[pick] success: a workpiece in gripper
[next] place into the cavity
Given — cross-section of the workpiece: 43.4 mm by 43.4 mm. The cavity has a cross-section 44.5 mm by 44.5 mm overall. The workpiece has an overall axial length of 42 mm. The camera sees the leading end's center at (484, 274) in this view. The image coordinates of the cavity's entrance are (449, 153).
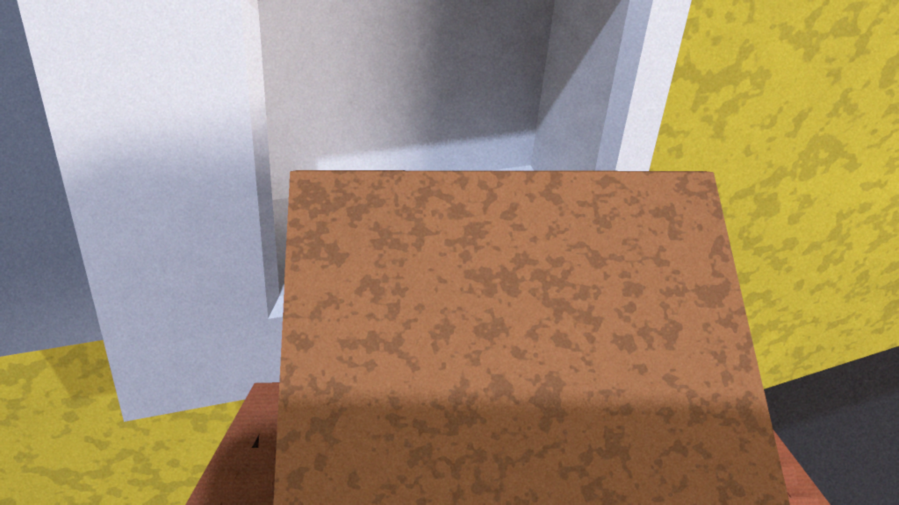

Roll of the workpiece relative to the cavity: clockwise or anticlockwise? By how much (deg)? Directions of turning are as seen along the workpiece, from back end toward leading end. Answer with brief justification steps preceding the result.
Across its leading end, its midline runs from (308, 275) to (656, 273)
Matched to the cavity, that would run from (308, 271) to (653, 277)
So it's rolled about 3° anticlockwise
Final answer: 3° anticlockwise
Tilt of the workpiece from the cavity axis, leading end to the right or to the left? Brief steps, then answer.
Leading end at (484, 274)
20 mm back along its center line: (496, 431)
If it were straight, that would be at (543, 400)
The difference has a component of 56.9 px to the left
At about 9.22 px/mm, that's 56.9 / 9.22 = 6.2 mm
Its back end leans asin(6.2 / 20) = 18° that way, so its leading end points to the right
Final answer: right
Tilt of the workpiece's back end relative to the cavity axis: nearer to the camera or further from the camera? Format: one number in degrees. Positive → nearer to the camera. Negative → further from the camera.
-10
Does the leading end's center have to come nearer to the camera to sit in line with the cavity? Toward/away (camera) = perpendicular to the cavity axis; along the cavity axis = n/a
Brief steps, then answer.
Leading end at (484, 274), cavity at (449, 153)
Gap along the axis ≈ 14.8 mm
Pushed straight in, it lands at (449, 198)
Its miss has a component of 40.5 px further from the camera
Scale that way ≈ 5.81 px/mm
Offset = 40.5 / 5.81 = 7.0 mm
Final answer: yes
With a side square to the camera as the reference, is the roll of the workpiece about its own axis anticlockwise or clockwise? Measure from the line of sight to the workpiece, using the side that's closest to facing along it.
clockwise
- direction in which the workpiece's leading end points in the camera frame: [-0.05, -0.85, 0.52]
